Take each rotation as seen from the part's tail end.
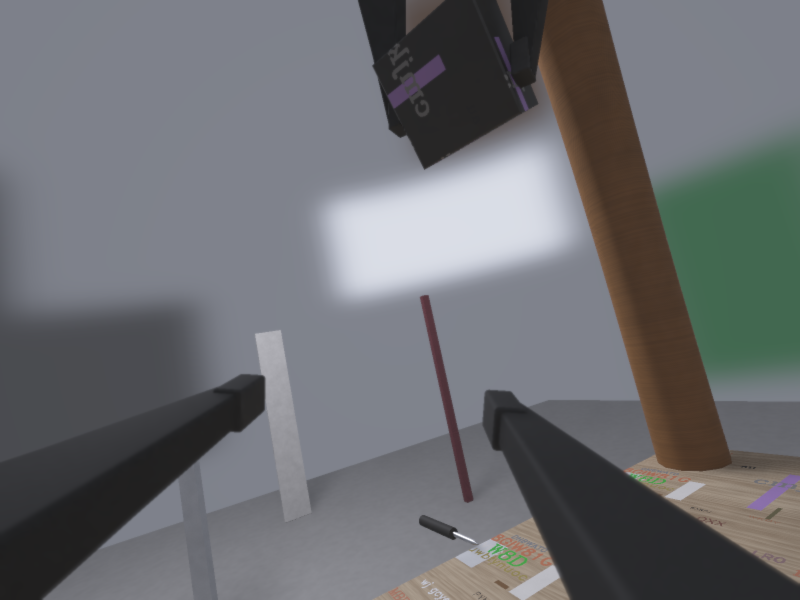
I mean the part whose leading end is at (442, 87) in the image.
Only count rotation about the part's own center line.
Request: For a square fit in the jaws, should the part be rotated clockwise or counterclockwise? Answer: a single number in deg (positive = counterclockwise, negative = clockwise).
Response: 10
